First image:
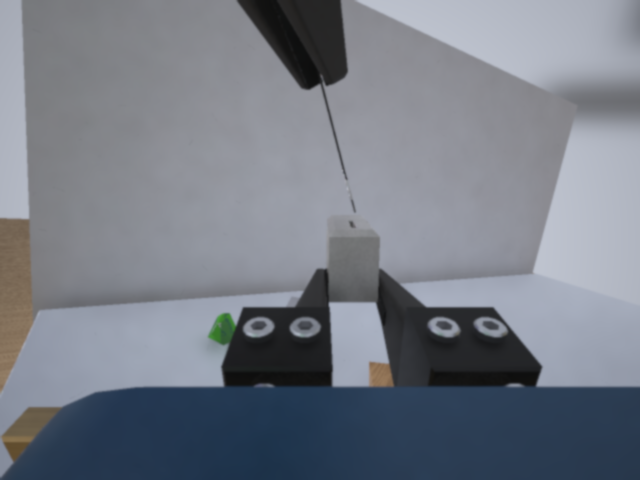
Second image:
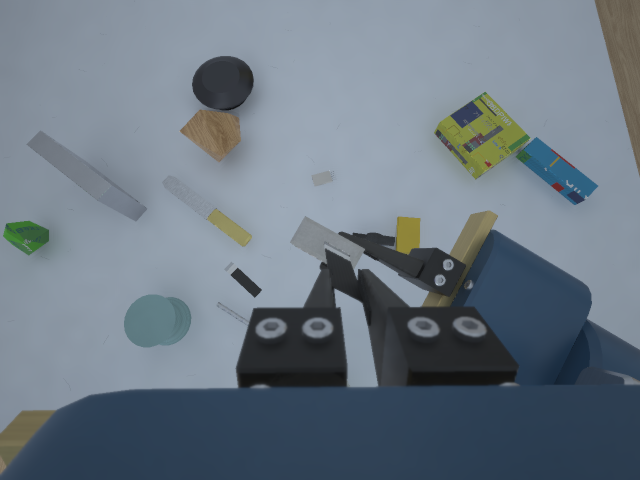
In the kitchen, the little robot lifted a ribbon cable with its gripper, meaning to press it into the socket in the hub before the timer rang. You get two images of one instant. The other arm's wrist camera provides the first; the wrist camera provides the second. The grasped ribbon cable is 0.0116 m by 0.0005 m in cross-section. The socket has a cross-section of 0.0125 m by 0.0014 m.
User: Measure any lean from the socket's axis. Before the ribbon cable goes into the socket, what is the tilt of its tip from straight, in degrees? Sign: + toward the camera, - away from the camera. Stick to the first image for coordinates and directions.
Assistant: -17.3°
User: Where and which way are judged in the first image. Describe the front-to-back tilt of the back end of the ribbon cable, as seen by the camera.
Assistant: Leaning toward the camera
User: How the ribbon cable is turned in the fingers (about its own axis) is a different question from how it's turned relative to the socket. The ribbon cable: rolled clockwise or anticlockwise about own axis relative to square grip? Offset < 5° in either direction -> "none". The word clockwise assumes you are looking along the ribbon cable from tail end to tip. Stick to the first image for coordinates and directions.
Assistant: clockwise
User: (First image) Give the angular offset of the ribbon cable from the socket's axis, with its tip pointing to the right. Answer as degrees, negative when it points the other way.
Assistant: 14.3
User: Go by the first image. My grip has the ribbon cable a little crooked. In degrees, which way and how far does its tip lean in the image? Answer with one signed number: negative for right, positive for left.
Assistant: -14.3°
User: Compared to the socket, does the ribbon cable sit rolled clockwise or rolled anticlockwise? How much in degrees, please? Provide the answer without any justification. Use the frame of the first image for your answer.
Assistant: anticlockwise, 0.1°
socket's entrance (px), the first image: [352, 223]
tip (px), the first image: [352, 205]
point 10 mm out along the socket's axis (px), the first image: [353, 190]
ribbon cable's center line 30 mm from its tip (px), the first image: [325, 101]
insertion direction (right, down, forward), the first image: [0.00, 0.98, 0.22]
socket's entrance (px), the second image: [337, 249]
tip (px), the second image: [336, 248]
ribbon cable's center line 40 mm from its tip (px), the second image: [345, 283]
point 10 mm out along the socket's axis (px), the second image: [336, 247]
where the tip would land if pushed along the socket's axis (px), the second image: [336, 249]
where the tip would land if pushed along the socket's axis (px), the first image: [352, 223]
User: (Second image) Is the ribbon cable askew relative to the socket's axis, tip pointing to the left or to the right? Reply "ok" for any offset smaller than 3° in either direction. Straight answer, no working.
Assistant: left
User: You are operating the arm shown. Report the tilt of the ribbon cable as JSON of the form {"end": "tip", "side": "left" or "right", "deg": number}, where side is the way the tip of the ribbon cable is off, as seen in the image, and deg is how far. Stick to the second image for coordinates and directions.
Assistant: {"end": "tip", "side": "left", "deg": 5.3}
